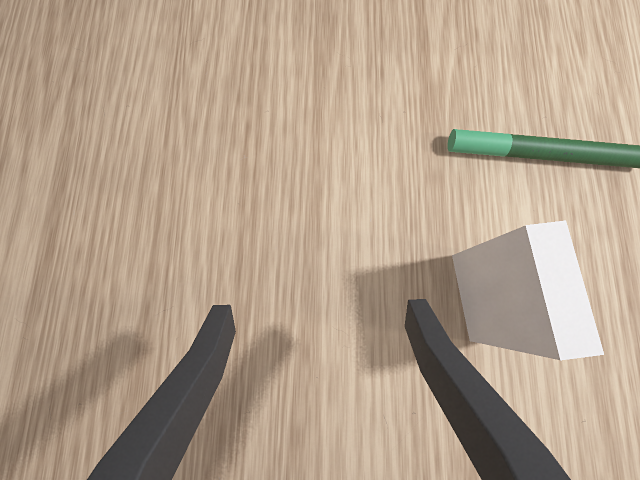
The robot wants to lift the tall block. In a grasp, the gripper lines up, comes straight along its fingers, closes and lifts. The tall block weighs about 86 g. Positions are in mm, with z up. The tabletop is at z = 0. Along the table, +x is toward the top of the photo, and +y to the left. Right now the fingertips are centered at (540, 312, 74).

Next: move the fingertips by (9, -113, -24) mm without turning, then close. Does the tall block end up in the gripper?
Yes.
